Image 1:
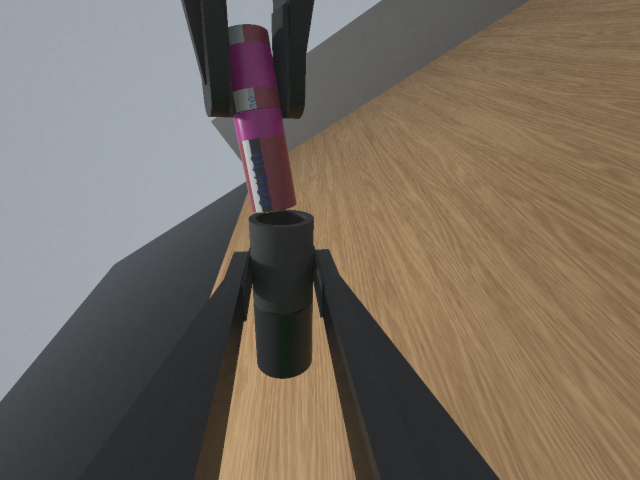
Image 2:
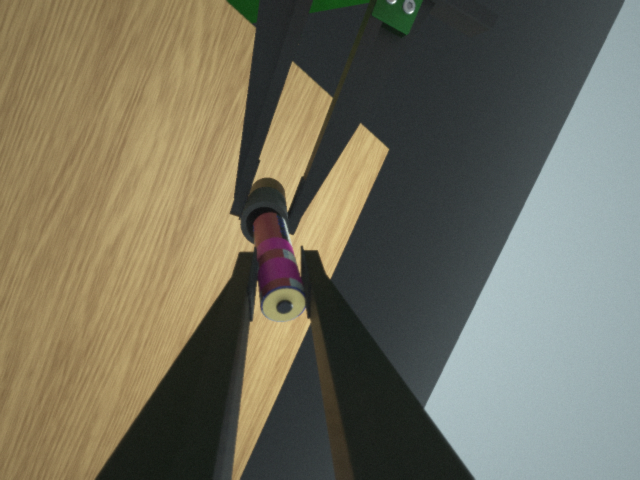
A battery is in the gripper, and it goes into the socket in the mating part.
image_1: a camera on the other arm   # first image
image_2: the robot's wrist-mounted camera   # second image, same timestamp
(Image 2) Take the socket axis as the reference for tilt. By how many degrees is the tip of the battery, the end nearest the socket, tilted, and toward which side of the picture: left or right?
7° to the left
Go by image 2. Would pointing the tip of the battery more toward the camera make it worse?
Yes
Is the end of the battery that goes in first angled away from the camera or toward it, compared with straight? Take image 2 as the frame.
toward
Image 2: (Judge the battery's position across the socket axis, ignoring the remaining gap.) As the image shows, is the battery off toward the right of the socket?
Yes
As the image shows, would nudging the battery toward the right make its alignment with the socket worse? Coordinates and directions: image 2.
Yes
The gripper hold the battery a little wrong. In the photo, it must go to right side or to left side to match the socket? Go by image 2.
Left side
